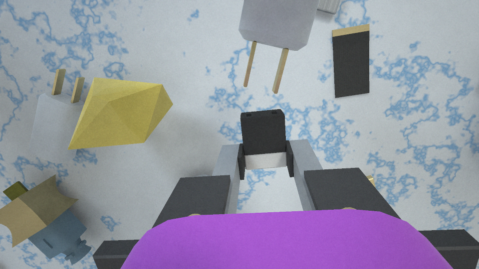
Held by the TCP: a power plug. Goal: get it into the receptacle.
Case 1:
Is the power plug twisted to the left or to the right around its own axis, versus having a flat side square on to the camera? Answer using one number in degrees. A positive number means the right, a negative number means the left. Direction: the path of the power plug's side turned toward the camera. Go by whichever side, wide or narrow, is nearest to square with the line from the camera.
+6

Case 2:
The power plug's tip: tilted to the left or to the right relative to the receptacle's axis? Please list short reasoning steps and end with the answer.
Tip at [259, 89]
30 mm back along its center line: [278, 12]
If it were straight, that would be at [253, 10]
The difference has a component of 24.6 px to the right
At about 2.65 px/mm, that's 24.6 / 2.65 = 9.3 mm
Its rear end leans asin(9.3 / 30) = 18° that way, so its tip points to the left
Answer: Left

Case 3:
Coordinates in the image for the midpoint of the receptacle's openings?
[261, 113]

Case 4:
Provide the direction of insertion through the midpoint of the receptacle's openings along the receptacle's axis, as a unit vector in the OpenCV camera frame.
[0.10, 0.95, 0.29]

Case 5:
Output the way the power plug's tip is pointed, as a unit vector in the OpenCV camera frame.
[-0.21, 0.93, 0.31]

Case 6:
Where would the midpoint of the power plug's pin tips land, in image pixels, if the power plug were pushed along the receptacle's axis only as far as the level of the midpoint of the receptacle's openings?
[262, 120]

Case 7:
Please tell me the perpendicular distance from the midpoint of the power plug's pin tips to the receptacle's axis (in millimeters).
15.2 mm
